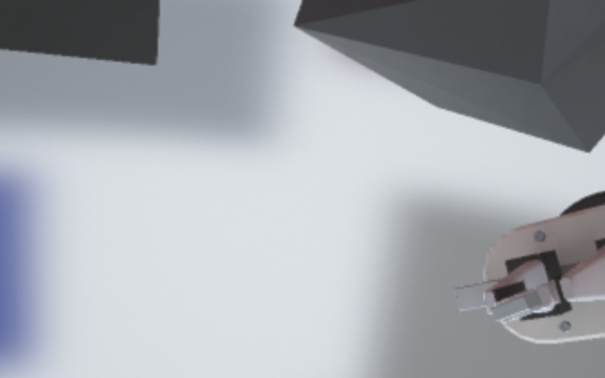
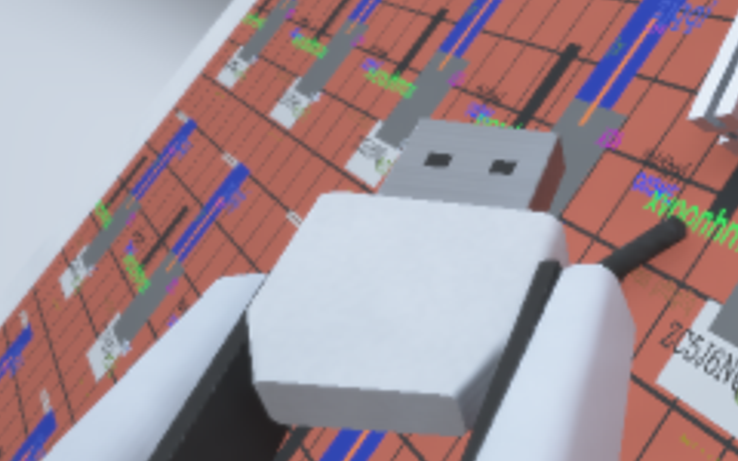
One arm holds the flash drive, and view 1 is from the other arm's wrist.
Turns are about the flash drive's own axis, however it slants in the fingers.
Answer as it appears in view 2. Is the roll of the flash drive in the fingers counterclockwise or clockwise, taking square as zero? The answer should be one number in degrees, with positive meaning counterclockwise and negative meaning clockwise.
-10.6
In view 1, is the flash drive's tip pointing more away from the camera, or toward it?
Toward
